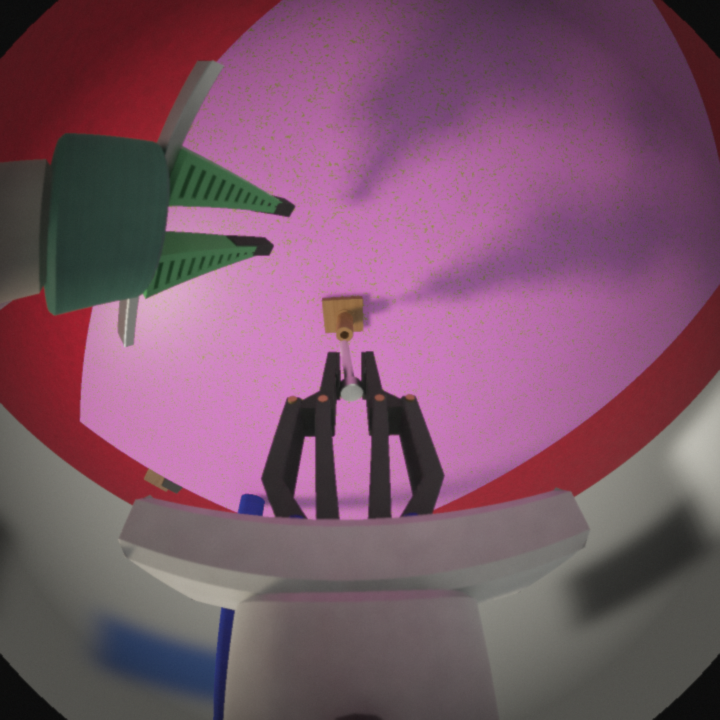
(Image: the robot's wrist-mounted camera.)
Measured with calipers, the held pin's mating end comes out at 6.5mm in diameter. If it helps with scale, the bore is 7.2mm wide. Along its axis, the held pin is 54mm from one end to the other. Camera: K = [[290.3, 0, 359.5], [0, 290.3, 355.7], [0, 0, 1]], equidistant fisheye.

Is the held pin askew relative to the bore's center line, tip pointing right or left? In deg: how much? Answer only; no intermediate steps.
Left, 5°

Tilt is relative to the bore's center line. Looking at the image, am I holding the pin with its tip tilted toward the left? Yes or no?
Yes

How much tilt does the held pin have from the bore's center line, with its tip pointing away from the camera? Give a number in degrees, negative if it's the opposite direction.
1
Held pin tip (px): (344, 344)
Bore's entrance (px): (344, 335)
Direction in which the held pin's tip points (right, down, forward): [-0.13, -0.57, 0.81]
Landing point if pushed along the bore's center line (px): (344, 335)
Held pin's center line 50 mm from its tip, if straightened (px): (343, 390)
